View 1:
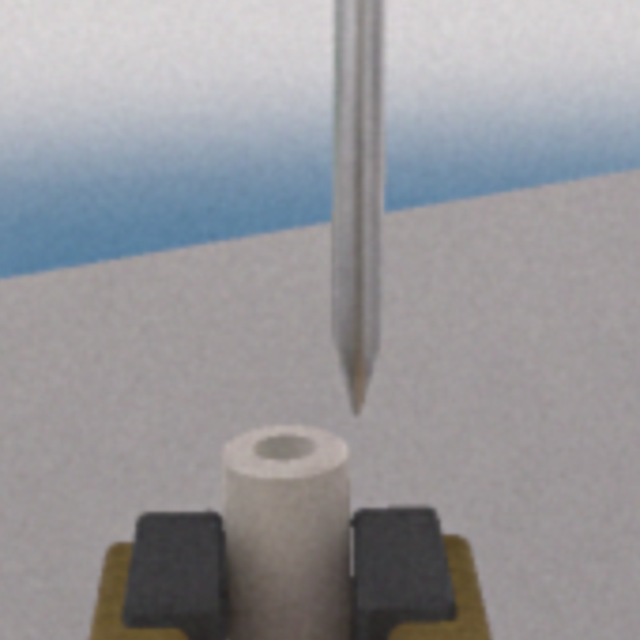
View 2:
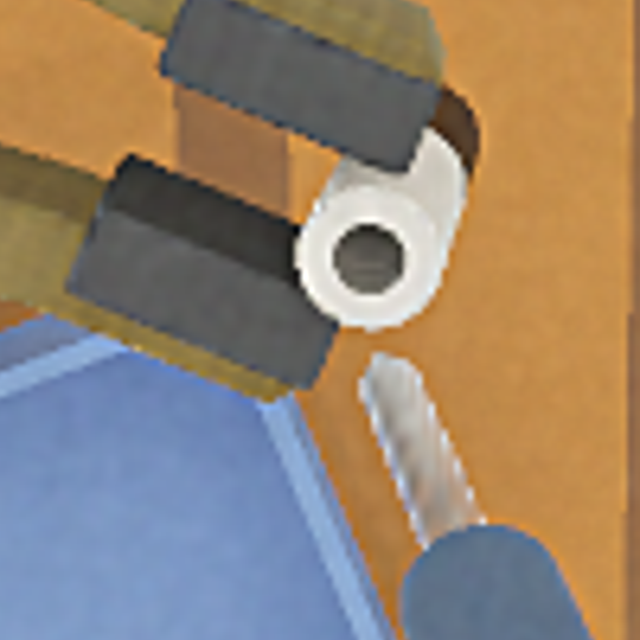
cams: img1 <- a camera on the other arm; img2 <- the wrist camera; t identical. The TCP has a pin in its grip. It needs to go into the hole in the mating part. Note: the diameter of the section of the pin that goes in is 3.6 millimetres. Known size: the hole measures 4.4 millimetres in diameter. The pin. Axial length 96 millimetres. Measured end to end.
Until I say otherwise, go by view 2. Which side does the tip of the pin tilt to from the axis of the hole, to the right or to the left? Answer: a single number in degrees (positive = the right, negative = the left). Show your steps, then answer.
Tip at (378, 356)
30 mm back along its center line: (459, 546)
If it were straight, that would be at (334, 478)
The difference has a component of 120.8 px to the right
At about 19.18 px/mm, that's 120.8 / 19.18 = 6.3 mm
Its rear end leans asin(6.3 / 30) = 12° that way, so its tip points to the left
=> -12
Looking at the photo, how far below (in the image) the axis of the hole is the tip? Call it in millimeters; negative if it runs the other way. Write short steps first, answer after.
Tip at (378, 356), hole at (369, 259)
Gap along the axis ≈ 1.1 mm
Pushed straight in, it lands at (379, 352)
Its miss has a component of 93.2 px toward the bottom of the picture
Scale that way ≈ 16.36 px/mm
Offset = 93.2 / 16.36 = 5.7 mm
=> 5.7
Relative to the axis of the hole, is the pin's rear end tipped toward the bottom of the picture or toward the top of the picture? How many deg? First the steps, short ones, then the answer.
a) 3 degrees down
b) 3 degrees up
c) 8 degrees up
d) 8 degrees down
Tip at (378, 356)
30 mm back along its center line: (459, 546)
If it were straight, that would be at (334, 478)
The difference has a component of 74.5 px toward the bottom of the picture
At about 18.44 px/mm, that's 74.5 / 18.44 = 4.0 mm
Its rear end leans asin(4.0 / 30) = 8° that way, so its tip points toward the top of the picture
=> d
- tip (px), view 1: (356, 414)
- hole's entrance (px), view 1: (284, 447)
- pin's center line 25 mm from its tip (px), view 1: (359, 47)
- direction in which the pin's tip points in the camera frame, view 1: [-0.01, 0.99, 0.10]
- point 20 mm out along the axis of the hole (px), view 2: (340, 328)
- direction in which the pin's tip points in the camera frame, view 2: [-0.27, -0.37, 0.89]
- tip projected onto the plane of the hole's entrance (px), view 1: (357, 429)
